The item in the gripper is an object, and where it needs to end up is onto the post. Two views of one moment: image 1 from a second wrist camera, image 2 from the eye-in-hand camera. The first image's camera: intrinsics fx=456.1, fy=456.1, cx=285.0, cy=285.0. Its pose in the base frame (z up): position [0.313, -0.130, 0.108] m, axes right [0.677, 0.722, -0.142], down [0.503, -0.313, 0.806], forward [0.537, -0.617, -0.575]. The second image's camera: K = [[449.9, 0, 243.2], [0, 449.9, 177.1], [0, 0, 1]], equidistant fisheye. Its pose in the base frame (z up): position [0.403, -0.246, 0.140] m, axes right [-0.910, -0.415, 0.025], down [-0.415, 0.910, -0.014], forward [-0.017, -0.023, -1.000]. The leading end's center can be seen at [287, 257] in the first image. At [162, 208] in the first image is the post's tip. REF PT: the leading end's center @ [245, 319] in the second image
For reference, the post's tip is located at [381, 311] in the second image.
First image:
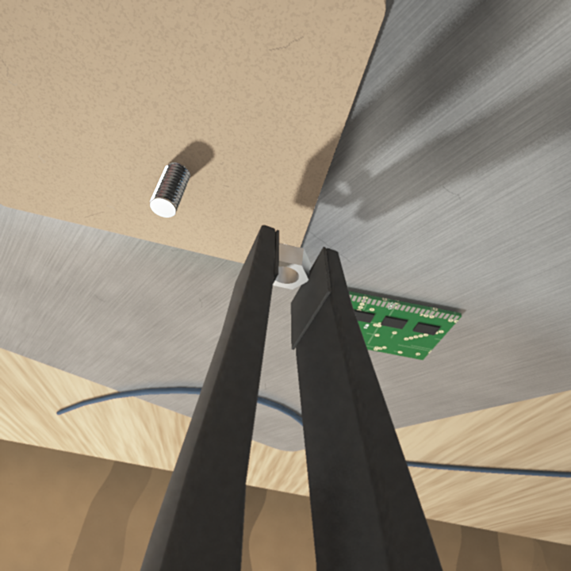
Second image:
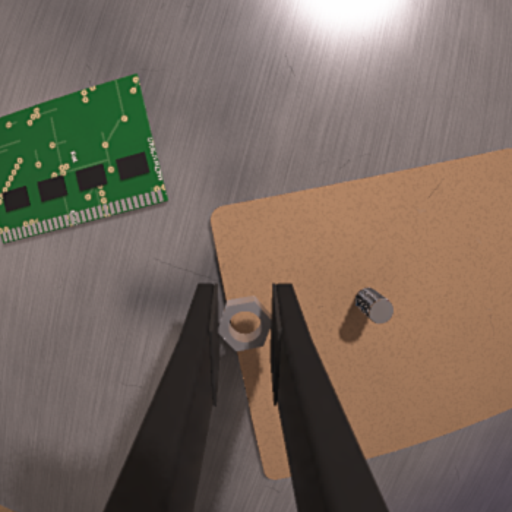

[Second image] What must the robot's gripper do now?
Move the object 39.5 mm right. Then slide it straight on.
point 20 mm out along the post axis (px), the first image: [140, 261]
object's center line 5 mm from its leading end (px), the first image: [285, 270]
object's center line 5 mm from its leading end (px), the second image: [245, 324]
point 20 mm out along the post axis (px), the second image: [406, 333]
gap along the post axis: 1.2 mm
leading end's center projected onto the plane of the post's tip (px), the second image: [244, 318]
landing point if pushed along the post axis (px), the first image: [288, 254]

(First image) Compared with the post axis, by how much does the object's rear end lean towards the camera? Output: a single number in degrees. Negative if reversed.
0
